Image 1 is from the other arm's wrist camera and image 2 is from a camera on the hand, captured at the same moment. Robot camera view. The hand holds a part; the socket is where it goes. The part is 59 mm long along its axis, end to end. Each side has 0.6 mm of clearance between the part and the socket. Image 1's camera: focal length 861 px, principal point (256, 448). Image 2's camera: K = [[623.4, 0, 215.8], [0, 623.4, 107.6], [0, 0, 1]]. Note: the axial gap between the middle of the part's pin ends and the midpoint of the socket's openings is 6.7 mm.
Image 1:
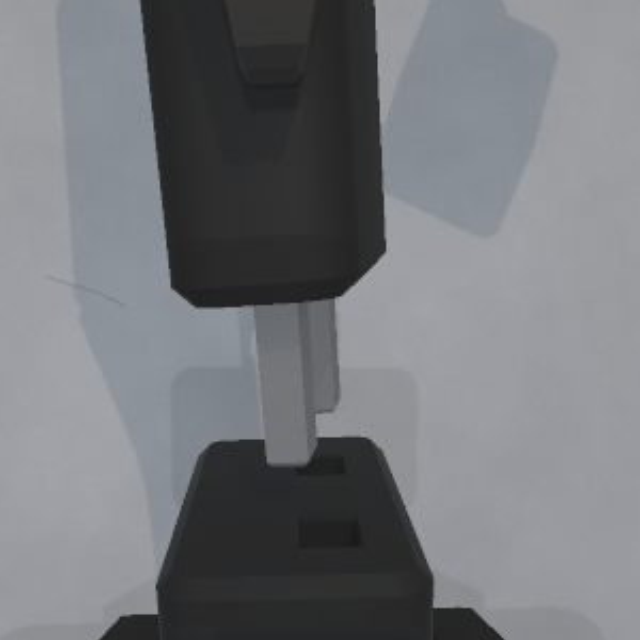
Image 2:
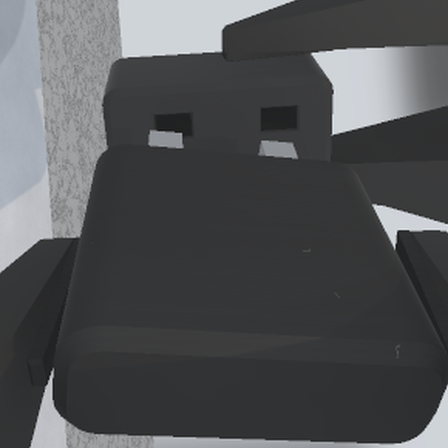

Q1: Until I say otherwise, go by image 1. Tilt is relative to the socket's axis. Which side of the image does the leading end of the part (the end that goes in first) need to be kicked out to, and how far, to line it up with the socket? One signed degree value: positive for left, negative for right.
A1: 3°
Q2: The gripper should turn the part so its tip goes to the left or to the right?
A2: So the tip goes to the left.
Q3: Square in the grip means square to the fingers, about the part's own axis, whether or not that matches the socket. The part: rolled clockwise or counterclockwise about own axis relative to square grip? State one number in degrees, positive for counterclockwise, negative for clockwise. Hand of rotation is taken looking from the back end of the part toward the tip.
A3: -10
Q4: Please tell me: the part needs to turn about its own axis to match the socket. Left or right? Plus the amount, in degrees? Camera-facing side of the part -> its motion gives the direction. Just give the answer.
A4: 10 degrees right
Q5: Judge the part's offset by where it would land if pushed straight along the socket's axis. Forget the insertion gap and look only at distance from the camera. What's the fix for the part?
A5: Move it toward the camera.
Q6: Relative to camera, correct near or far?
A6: Near
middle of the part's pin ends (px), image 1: (309, 430)
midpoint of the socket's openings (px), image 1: (324, 494)
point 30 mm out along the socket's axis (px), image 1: (318, 210)
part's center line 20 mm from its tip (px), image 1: (295, 243)
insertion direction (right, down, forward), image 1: [0.04, 0.96, 0.27]
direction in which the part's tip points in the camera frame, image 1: [0.08, 0.96, 0.25]
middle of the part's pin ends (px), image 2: (220, 144)
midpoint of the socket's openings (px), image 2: (226, 123)
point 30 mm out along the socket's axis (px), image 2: (244, 198)
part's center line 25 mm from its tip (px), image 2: (231, 219)
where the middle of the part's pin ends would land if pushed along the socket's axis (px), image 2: (217, 130)
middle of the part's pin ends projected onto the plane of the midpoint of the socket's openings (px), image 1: (310, 489)
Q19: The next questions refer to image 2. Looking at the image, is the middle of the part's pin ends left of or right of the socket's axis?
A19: left
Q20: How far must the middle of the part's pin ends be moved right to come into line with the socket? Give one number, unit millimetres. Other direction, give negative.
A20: 2.1
